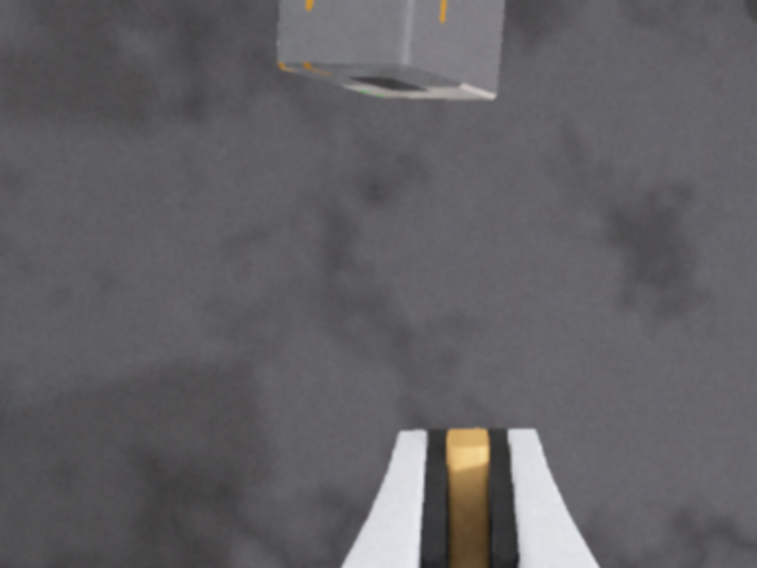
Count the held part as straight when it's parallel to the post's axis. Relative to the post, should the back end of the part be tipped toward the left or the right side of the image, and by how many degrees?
Toward the left side, 6 degrees

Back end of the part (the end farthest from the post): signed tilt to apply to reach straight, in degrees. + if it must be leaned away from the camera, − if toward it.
-6°

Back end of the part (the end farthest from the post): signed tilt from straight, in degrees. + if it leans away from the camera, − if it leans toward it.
6°

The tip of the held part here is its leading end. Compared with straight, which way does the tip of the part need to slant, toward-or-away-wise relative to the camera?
Away from the camera

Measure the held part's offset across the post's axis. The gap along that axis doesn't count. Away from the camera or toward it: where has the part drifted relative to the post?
Toward it

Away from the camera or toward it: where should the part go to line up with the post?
Away from it

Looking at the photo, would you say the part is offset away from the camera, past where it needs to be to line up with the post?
No

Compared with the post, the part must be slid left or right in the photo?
Right
